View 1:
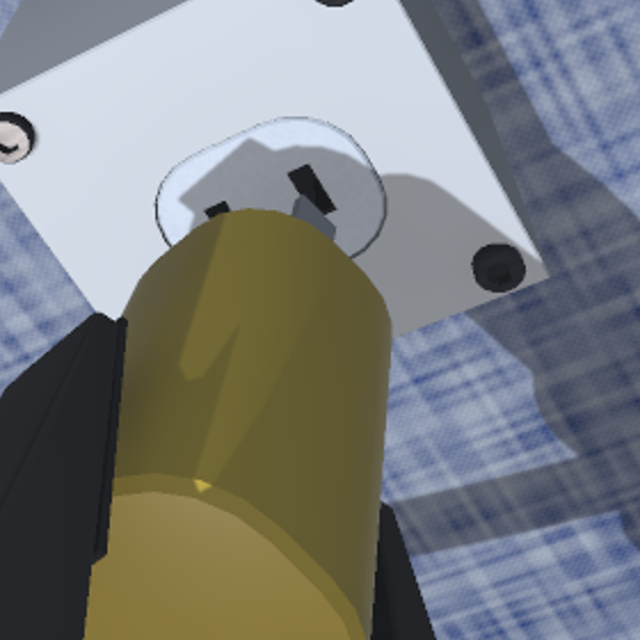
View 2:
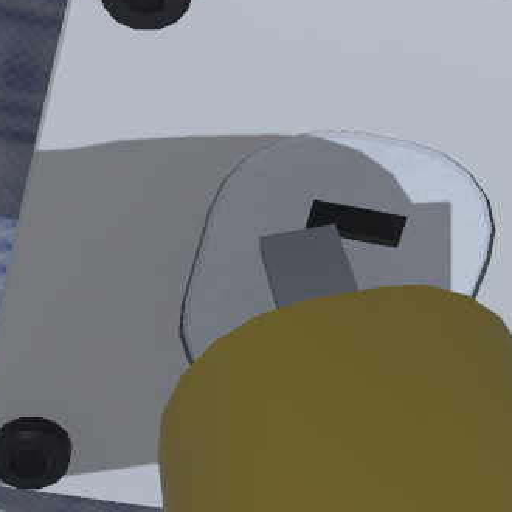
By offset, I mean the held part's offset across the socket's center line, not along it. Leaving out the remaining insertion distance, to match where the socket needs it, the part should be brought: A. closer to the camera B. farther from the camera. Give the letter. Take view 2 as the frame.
B
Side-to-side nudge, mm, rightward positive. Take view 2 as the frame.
3.1 mm
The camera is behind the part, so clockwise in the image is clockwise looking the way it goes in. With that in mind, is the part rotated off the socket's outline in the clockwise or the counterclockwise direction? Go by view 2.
It's rotated off in the counterclockwise direction.
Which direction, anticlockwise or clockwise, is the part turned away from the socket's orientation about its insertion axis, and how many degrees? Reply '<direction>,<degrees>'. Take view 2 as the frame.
anticlockwise,17
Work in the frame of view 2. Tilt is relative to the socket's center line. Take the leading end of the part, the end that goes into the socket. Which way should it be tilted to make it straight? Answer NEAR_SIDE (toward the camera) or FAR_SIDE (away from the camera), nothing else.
NEAR_SIDE
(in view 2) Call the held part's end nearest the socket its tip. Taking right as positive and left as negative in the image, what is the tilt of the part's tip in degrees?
-10°
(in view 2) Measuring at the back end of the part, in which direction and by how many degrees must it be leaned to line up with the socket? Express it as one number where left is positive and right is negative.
+10°
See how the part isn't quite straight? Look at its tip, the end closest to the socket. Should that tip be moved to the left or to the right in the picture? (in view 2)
Right
